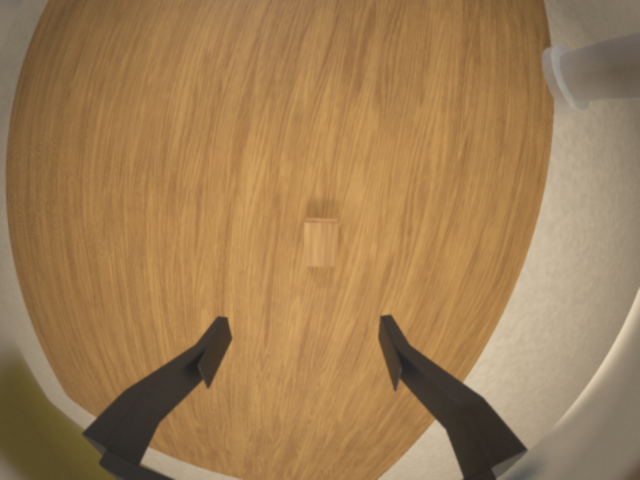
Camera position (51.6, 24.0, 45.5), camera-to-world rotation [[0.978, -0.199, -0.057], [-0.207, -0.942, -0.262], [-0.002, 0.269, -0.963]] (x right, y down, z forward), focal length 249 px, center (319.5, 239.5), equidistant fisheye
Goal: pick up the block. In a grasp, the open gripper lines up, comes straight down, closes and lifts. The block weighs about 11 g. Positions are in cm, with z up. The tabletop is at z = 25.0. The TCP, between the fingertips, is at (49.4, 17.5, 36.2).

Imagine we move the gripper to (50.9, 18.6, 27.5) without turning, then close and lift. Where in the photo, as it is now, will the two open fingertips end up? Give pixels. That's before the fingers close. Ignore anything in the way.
(280, 247) and (372, 244)

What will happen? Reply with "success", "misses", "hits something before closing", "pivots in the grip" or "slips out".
misses
